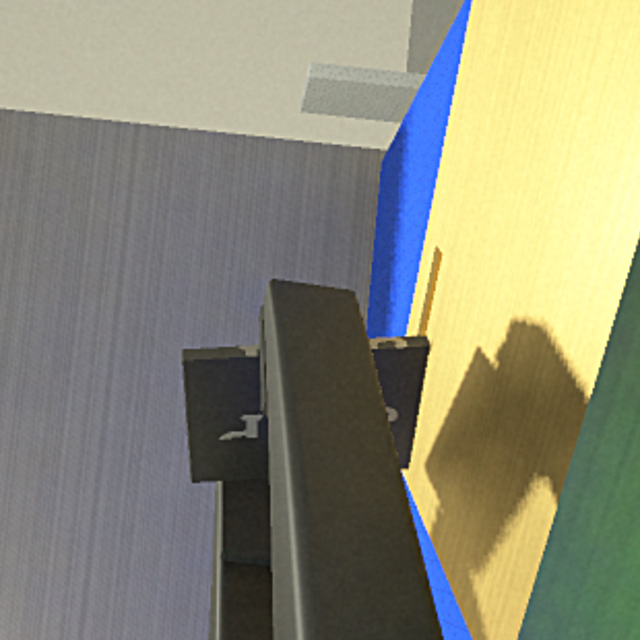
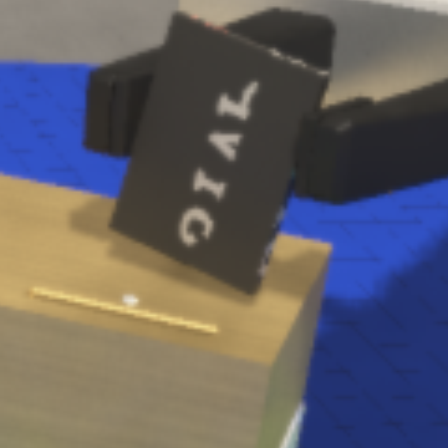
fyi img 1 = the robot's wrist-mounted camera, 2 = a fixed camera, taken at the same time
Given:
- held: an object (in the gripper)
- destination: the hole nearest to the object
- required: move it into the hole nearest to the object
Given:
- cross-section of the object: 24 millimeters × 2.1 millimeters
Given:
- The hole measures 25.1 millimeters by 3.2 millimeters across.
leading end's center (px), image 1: x=418, y=406
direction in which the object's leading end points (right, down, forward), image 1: [1.00, -0.06, 0.03]
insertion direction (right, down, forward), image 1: [0.99, 0.06, 0.09]
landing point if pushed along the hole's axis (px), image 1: x=443, y=407
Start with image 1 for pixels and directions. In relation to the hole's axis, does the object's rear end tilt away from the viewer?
yes
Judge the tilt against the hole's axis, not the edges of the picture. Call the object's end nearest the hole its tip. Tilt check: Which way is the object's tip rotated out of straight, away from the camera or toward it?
The tip is rotated 3° toward the camera.
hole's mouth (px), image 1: x=421, y=332
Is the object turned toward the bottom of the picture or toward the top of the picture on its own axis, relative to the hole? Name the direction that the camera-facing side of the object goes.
down
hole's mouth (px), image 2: x=121, y=311
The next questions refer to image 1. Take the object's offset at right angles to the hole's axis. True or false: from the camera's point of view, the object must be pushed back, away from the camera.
True
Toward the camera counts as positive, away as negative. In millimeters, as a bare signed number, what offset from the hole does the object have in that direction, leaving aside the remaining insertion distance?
14
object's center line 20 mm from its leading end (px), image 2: x=224, y=126
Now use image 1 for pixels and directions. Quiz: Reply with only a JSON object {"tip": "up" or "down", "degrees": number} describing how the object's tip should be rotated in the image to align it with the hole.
{"tip": "down", "degrees": 7}
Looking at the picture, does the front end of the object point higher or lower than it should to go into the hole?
higher
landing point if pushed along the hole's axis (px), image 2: x=177, y=285
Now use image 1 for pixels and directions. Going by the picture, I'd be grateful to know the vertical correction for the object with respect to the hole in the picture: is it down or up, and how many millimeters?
Up, 11 mm
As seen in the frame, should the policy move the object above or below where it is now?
Above
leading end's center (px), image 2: x=181, y=261
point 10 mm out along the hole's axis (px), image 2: x=132, y=240
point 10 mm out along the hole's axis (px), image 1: x=357, y=327
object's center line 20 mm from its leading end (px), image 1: x=273, y=415
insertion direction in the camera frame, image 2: [-0.16, 0.91, 0.37]
